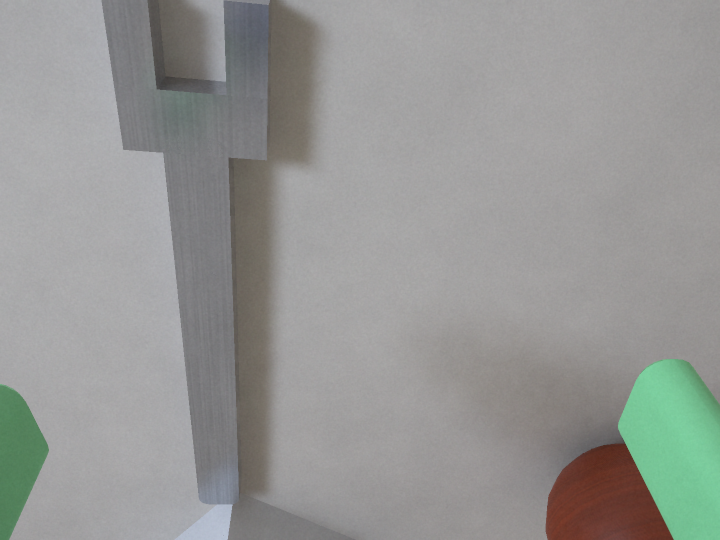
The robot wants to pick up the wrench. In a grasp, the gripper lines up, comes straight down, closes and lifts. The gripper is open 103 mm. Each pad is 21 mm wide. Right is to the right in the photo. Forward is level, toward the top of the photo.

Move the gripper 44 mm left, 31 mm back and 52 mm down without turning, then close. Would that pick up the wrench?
No
